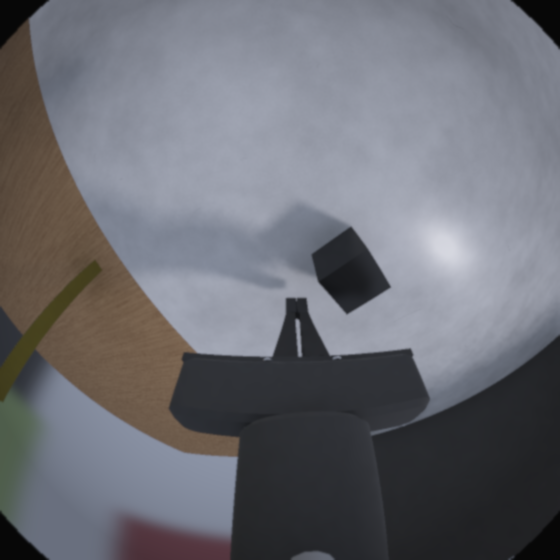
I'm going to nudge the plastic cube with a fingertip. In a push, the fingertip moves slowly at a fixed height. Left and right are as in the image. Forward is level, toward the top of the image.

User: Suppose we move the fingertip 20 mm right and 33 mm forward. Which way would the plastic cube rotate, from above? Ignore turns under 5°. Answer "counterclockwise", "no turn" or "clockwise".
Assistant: clockwise
